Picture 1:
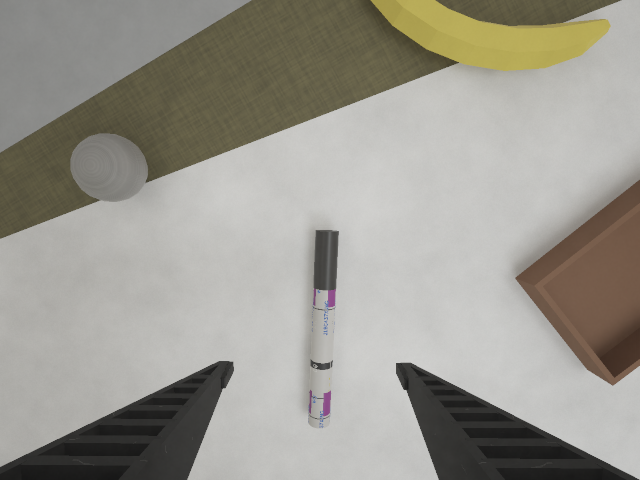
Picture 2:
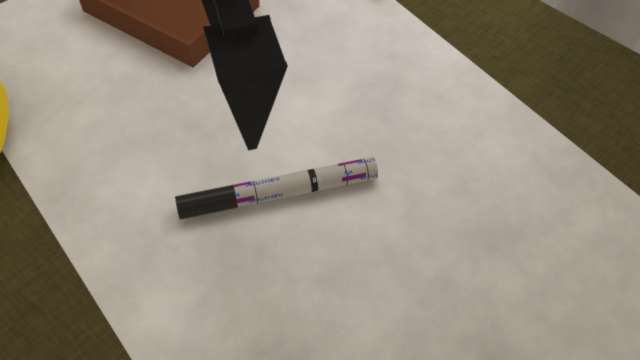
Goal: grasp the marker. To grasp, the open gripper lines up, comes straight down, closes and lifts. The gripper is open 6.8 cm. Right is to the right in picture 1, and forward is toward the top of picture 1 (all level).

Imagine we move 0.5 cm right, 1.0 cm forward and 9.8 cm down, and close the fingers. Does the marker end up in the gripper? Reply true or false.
false
